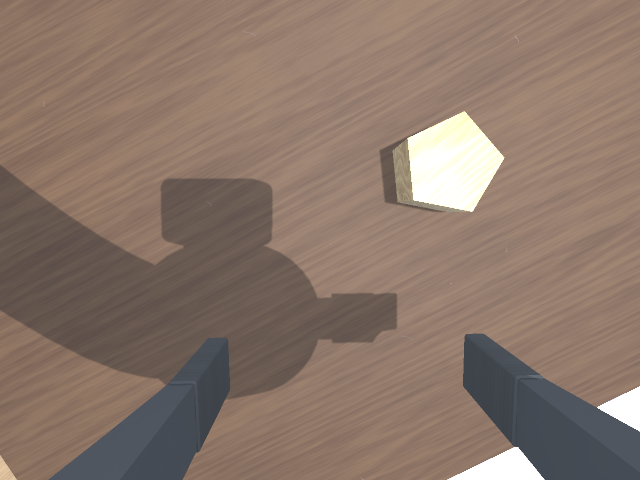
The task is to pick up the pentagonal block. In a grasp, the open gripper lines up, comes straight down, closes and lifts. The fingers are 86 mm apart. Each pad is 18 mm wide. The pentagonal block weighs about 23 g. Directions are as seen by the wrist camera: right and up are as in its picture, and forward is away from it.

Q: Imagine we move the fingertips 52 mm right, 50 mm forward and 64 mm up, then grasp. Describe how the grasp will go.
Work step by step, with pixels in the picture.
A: Open fingertips: (355, 205) and (516, 203)
Their height above the table: 7 mm
Way in: clear.
The fingers overlap it by 20 mm from their tips.
Width at the pads: 35 mm
Once gripped, the pads press on it about 20° from head-on.
Weight: about 23 g
Center of mass: (440, 168), 16 mm horizontally from the middle of where it's gripped
The pads can hold that.
Answer: It's held firmly, and lifts cleanly.

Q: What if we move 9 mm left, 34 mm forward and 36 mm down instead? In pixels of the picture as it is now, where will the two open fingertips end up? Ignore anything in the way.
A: (232, 409) and (411, 406)

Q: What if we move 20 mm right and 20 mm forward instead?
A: (289, 345) and (486, 342)

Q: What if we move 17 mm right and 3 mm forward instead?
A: (276, 360) and (502, 357)

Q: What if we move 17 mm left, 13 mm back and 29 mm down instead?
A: (163, 470) and (428, 465)

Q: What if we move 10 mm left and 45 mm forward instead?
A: (236, 328) and (403, 325)

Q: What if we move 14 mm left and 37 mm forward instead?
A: (222, 333) and (398, 330)
